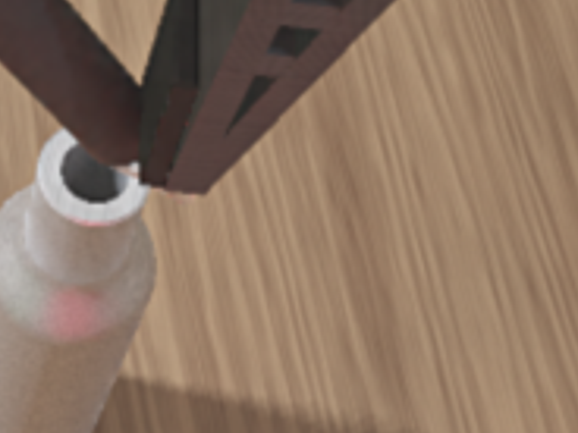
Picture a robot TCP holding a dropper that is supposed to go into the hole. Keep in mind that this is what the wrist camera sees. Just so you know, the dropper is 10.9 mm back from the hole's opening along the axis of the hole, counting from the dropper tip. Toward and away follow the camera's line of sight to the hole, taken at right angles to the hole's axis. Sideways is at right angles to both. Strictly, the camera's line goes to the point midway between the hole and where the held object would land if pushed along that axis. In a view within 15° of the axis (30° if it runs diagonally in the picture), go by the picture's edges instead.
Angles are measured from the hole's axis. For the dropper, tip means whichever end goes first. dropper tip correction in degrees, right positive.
-25.3
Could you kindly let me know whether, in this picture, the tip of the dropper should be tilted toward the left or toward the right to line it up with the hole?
The tip should be tilted toward the left.
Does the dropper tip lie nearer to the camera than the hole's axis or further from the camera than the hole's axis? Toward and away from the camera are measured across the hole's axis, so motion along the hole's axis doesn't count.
Nearer
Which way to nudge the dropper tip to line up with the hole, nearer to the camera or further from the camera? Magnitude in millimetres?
4 mm further
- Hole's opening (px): [95, 171]
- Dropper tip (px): [186, 198]
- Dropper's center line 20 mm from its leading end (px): [117, 122]
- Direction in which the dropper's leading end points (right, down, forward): [0.45, 0.40, 0.80]
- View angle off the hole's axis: 23.8°
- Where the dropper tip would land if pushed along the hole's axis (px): [170, 237]
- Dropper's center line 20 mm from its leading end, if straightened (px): [222, 114]
